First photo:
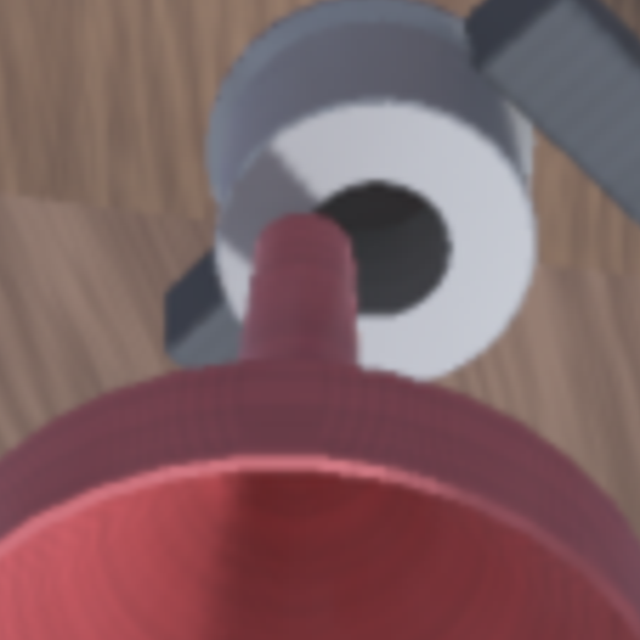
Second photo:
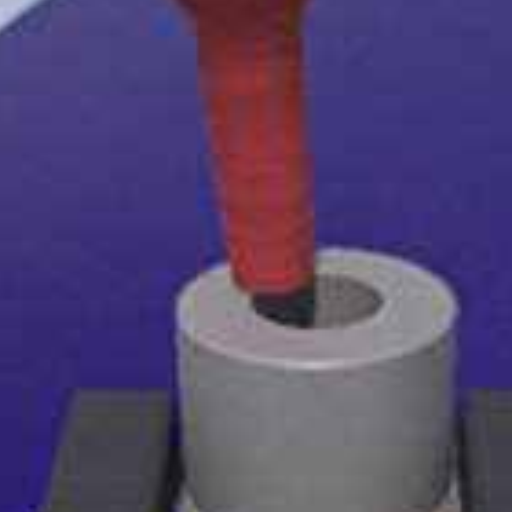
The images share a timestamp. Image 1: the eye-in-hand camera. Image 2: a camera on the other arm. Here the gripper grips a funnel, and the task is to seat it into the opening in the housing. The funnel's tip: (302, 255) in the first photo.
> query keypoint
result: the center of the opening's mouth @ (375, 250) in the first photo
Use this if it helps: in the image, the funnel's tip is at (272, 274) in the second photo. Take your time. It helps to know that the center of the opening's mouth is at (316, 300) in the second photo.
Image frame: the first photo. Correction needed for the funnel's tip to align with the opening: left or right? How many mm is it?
6 mm right
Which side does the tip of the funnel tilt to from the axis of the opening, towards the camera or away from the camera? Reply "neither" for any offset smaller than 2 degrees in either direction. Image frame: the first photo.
Towards
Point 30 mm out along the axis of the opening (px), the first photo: (386, 425)
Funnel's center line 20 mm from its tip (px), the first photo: (298, 385)
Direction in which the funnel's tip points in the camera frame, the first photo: [0.03, -0.56, 0.83]
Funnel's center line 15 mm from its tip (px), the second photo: (258, 128)
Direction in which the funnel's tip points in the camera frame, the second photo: [0.07, 0.88, 0.47]
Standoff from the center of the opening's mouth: 1 mm
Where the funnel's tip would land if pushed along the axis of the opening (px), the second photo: (273, 282)
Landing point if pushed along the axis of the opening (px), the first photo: (302, 250)
